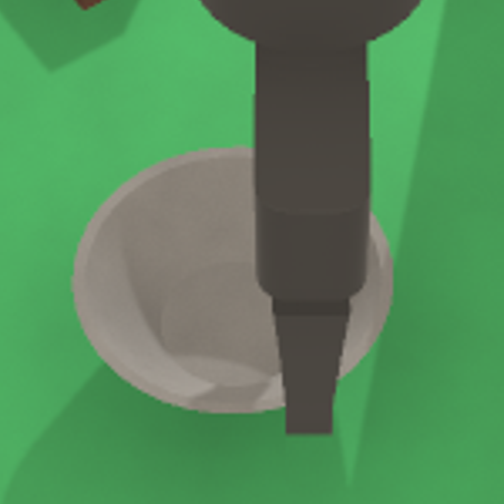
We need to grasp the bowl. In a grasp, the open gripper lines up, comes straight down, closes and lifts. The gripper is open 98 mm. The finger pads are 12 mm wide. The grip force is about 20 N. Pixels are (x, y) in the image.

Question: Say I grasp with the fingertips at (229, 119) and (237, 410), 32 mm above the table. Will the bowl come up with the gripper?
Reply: No
